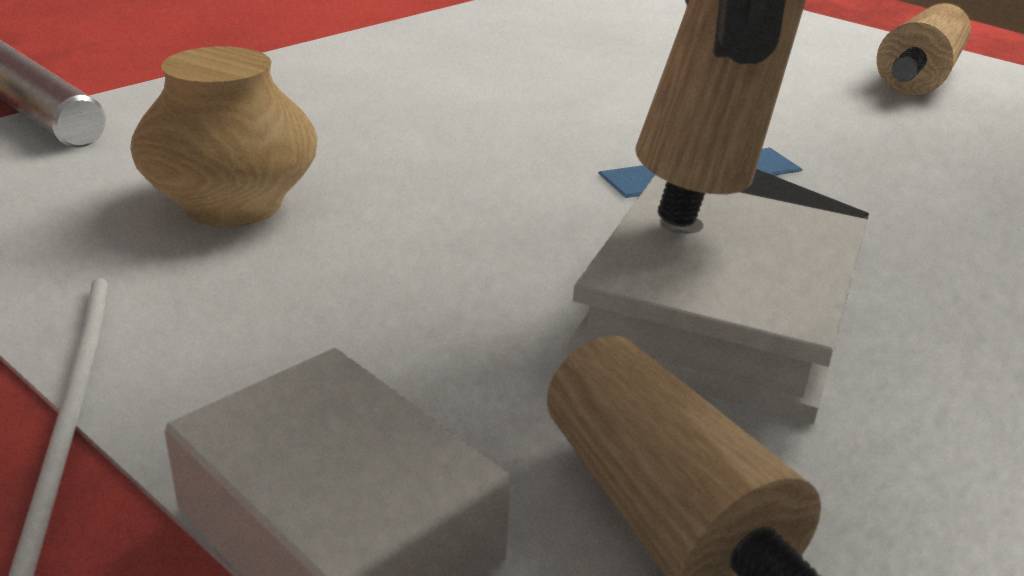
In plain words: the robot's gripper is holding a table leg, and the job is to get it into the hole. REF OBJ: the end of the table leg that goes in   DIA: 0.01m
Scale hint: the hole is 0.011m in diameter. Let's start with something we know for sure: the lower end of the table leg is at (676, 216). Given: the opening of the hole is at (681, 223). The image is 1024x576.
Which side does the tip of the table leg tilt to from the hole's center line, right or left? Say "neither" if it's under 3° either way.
left
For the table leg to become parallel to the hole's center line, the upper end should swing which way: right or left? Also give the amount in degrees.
left, 9°
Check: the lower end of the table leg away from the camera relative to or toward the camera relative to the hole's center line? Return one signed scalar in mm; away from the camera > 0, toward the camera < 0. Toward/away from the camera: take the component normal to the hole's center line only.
-3.5
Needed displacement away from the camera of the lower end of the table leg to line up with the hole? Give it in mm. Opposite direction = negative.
3.5
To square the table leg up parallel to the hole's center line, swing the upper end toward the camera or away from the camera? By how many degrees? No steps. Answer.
away, 2°
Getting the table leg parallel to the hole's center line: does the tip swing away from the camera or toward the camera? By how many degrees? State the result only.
toward, 2°
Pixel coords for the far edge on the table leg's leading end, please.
(677, 207)
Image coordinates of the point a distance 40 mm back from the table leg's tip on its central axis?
(726, 66)
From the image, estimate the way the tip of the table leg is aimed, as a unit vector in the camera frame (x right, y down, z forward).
[-0.19, 0.80, 0.57]
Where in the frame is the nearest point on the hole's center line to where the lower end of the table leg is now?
(683, 211)
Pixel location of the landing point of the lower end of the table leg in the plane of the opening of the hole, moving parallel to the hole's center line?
(674, 228)
